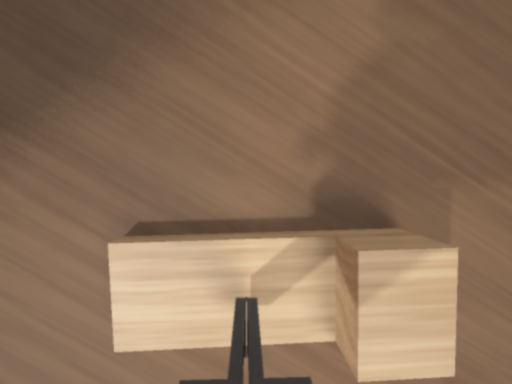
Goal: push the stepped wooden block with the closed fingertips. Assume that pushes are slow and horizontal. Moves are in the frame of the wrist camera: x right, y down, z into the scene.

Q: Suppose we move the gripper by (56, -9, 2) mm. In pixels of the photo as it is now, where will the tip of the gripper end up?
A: (361, 291)

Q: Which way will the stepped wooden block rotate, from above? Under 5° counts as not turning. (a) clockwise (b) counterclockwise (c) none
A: c
